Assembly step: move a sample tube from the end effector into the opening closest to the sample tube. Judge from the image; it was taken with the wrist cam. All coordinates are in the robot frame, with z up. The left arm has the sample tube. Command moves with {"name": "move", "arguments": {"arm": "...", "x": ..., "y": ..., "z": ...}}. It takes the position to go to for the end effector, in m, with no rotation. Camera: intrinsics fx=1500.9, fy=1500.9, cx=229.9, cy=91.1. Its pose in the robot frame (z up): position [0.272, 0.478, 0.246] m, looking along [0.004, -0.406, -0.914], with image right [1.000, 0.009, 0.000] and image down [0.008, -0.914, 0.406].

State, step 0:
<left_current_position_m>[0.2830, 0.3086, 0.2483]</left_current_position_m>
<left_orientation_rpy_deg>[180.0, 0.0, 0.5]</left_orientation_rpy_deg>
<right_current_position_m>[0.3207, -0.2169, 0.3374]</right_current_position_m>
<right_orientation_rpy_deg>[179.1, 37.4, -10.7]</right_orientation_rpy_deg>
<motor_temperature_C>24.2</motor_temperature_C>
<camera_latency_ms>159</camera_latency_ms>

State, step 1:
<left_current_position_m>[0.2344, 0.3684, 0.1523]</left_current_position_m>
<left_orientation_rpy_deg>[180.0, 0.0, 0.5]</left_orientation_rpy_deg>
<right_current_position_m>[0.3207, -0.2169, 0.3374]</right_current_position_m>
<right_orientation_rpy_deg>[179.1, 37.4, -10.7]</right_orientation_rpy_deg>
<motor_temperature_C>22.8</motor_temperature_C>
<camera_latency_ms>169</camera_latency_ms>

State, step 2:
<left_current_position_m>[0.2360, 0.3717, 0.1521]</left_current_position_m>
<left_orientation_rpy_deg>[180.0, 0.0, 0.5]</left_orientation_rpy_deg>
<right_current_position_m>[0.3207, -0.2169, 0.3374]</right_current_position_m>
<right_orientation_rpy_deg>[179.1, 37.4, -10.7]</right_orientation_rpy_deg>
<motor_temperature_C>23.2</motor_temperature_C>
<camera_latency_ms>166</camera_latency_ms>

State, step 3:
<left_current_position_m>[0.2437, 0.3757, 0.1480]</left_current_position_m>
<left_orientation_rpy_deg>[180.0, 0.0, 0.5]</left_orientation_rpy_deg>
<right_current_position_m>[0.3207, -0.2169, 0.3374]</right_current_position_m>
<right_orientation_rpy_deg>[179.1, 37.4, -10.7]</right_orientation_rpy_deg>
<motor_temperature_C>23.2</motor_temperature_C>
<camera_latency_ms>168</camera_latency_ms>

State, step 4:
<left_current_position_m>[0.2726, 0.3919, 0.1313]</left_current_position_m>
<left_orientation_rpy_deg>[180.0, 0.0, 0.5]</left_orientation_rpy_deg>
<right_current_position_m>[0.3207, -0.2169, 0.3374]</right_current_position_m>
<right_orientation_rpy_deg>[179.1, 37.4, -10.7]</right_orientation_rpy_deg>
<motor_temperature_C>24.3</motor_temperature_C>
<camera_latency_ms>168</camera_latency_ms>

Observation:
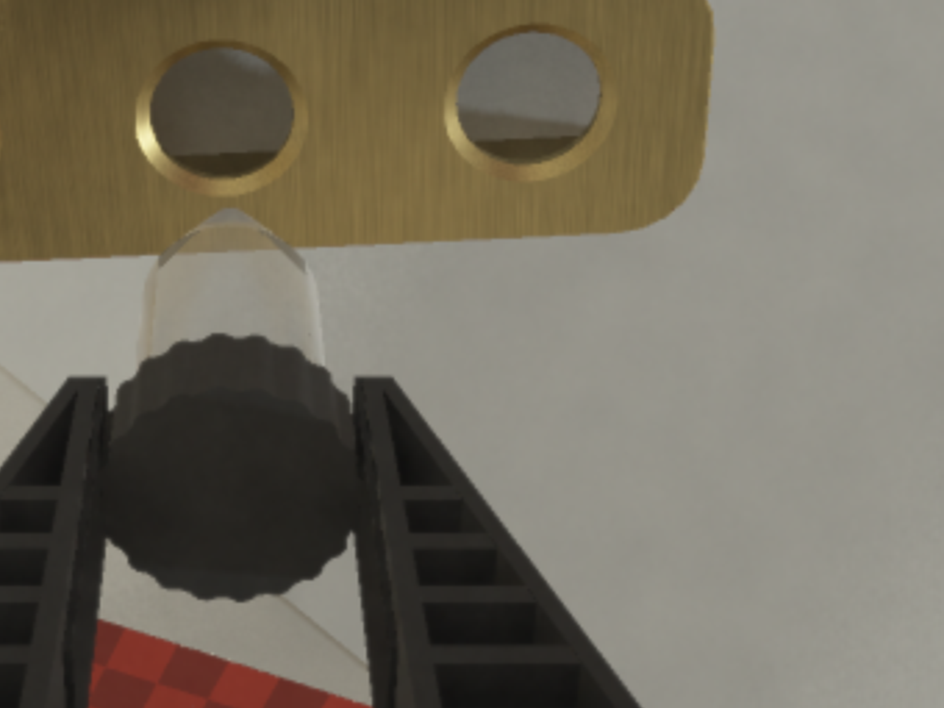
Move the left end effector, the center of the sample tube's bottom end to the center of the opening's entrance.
{"name": "move", "arguments": {"arm": "left", "x": 0.2714, "y": 0.3919, "z": 0.1026}}
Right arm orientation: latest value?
[179.1, 37.4, -10.7]
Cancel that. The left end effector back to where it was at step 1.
{"name": "move", "arguments": {"arm": "left", "x": 0.2344, "y": 0.3684, "z": 0.1523}}
